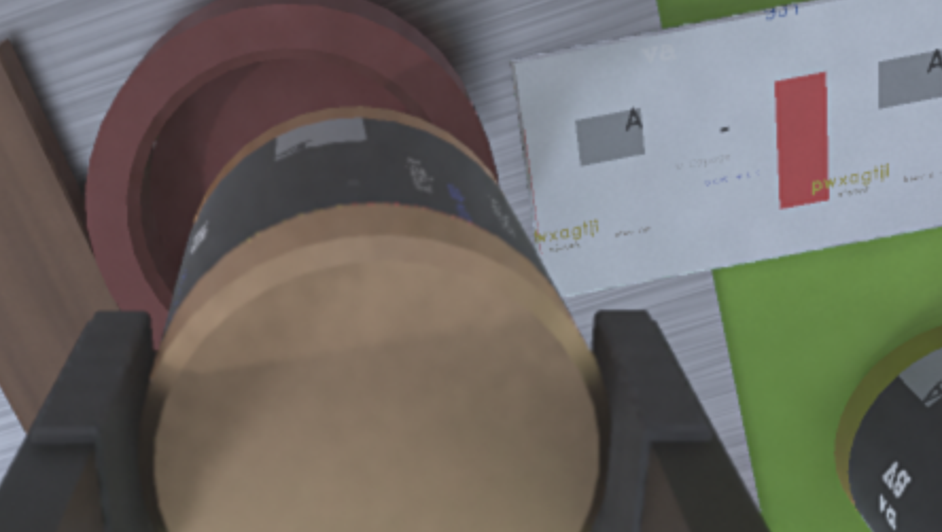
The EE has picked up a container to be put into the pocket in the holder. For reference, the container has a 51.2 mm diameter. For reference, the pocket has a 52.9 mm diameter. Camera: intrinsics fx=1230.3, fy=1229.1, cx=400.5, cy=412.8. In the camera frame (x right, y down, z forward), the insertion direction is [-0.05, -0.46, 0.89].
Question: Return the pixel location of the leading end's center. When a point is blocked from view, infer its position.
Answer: (355, 270)
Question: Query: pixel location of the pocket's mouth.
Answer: (295, 218)
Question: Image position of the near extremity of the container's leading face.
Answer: (360, 117)
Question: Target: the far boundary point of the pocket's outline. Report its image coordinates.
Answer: (293, 359)
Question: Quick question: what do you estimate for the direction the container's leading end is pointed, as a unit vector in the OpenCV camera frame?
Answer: [-0.07, -0.43, 0.90]
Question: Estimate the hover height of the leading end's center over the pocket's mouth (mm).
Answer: 23.0
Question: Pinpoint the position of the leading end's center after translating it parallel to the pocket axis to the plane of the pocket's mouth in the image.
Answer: (353, 222)
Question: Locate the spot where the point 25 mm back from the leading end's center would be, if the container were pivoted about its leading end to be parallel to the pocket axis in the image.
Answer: (358, 335)
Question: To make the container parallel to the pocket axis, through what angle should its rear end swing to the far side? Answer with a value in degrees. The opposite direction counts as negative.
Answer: 2
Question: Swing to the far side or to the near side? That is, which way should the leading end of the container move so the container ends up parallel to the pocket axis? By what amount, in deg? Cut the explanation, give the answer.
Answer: 2° to the near side
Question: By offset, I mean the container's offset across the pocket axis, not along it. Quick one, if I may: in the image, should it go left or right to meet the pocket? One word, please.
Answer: left
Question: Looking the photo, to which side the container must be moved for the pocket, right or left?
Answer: Left
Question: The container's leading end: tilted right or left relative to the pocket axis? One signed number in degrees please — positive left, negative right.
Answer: 1
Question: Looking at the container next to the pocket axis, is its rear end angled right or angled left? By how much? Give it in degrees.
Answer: 1° right
